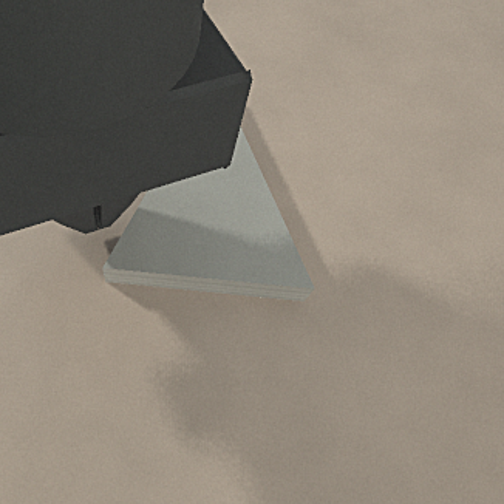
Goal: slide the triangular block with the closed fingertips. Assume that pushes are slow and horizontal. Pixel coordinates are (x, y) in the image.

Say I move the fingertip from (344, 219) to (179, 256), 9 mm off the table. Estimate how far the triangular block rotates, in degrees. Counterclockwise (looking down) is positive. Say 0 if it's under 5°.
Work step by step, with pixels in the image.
In the image, it goes mostly left.
The center of mass is at (209, 204).
The push's line passes below the center of mass.
Pushing left, below the center of mass, turns it clockwise.
Answer: -47
